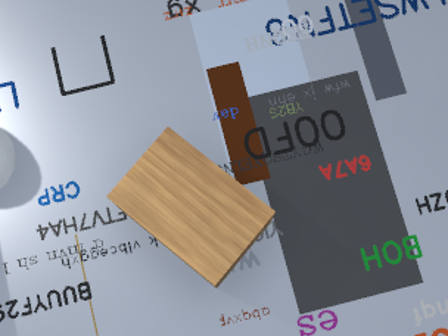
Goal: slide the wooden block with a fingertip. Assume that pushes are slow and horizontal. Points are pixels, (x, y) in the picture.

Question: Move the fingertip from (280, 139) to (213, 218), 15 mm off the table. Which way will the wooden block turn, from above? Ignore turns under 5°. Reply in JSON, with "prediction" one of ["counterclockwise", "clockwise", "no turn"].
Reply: {"prediction": "clockwise"}
